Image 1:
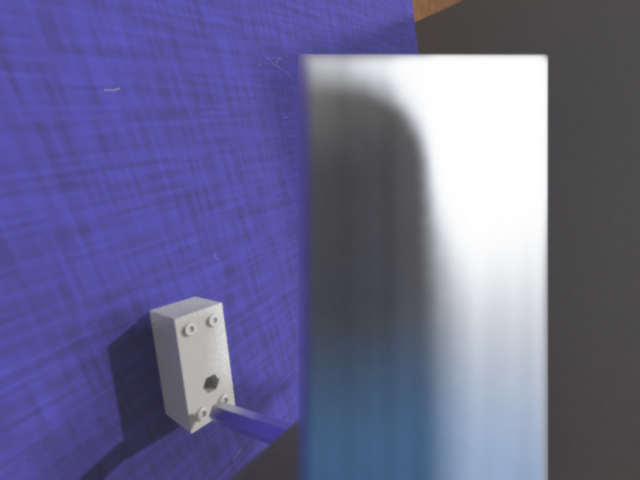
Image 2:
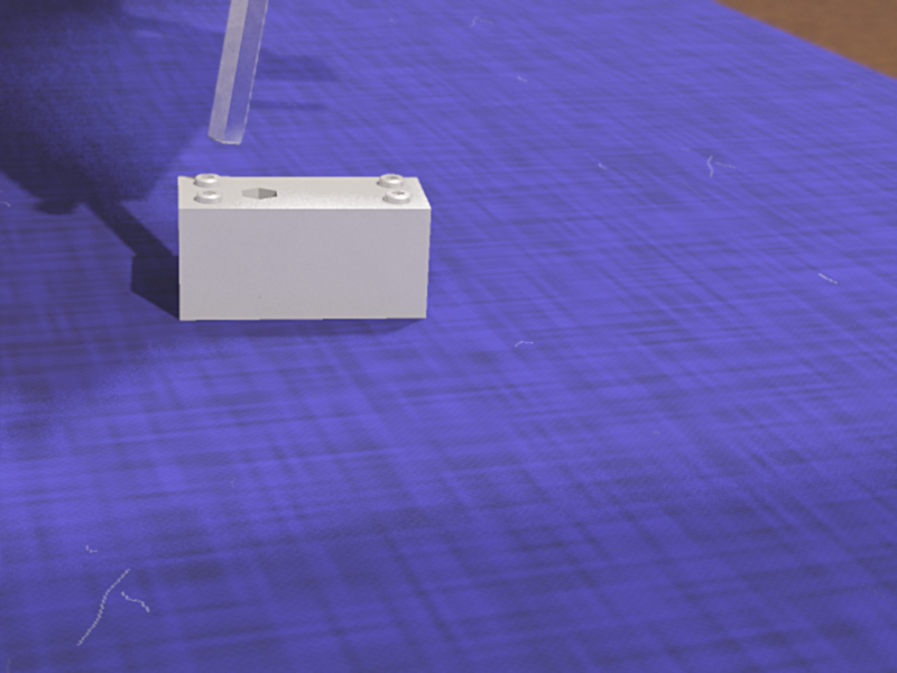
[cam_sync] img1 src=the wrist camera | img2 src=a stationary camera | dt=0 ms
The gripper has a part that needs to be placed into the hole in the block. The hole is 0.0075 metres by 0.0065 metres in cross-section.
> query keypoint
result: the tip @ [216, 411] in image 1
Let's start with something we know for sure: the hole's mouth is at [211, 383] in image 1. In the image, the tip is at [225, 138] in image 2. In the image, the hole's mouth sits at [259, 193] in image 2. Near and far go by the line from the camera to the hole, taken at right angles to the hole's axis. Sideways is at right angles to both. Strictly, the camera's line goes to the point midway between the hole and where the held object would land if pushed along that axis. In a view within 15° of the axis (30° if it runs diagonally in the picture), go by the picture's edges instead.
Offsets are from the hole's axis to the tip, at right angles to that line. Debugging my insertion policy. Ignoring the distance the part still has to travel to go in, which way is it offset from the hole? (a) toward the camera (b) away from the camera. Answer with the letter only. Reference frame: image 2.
b

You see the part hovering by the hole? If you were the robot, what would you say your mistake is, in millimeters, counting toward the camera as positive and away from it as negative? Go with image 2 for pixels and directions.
-4.0 mm

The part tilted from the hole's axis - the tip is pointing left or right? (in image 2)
Left

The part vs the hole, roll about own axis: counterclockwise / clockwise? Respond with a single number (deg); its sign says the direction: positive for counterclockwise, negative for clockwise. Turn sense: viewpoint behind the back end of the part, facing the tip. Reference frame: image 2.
-8.4

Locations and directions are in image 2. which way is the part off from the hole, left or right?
left

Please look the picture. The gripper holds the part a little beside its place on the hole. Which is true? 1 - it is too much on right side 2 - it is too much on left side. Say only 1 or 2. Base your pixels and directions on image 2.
2
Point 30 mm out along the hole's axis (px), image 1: [259, 409]
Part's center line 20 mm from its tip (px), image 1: [249, 423]
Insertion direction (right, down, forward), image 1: [-0.77, 0.00, 0.64]
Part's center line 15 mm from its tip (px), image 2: [239, 60]
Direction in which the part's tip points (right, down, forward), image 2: [-0.21, 0.91, 0.35]
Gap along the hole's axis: 9.2 mm
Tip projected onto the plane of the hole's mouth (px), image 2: [225, 186]
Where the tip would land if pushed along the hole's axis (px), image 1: [203, 403]
